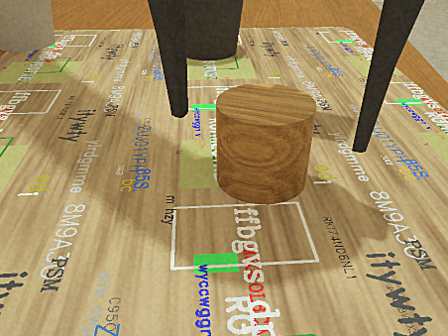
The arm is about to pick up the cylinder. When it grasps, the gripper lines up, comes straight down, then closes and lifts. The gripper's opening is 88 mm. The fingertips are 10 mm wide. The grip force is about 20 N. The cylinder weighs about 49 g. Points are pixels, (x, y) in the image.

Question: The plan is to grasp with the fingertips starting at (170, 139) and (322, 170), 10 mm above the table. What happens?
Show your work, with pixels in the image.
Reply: Way in: clear.
The fingers overlap it by 34 mm from their tips.
Width at the pads: 48 mm
Once gripped, the pads press on it head-on.
Weight: about 49 g
Center of mass: (263, 142), 3 mm horizontally from the middle of where it's gripped
The pads can hold that.
Answer: It's held firmly, and lifts cleanly.
